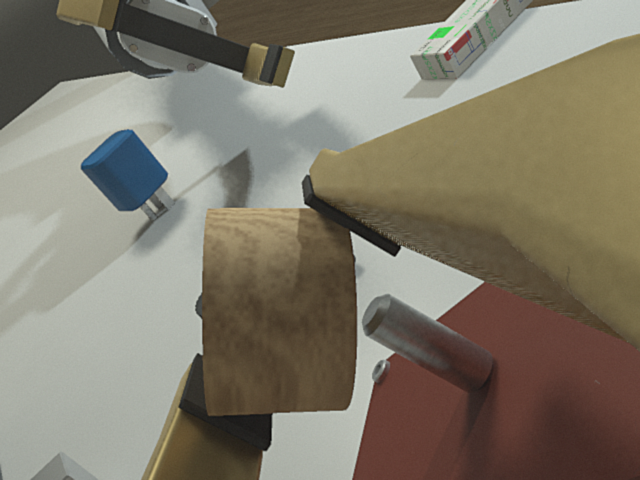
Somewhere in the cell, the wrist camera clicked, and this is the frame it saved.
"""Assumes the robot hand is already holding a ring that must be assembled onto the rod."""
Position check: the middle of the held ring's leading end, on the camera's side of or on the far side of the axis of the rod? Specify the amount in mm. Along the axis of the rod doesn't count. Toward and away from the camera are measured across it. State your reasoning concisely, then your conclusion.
Leading end at (341, 307), rod at (370, 310)
Gap along the axis ≈ 8.5 mm
Pushed straight on, it lands at (384, 331)
Its miss has a component of 22.0 px towards the camera
Scale that way ≈ 1.77 px/mm
Offset = 22.0 / 1.77 = 12.4 mm
So: 12.4 mm to the camera's side
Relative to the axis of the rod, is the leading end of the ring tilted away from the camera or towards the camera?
towards
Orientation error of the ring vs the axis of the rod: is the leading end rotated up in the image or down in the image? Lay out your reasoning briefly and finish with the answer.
Leading end at (341, 307)
20 mm back along its center line: (220, 310)
If it were straight, that would be at (236, 248)
The difference has a component of 62.8 px down in the image
At about 6.23 px/mm, that's 62.8 / 6.23 = 10.1 mm
Its back end leans asin(10.1 / 20) = 30° that way, so its leading end points up in the image
So: up
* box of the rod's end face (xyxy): [361, 296, 379, 325]
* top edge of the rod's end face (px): (378, 296)
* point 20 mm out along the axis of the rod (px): (278, 258)
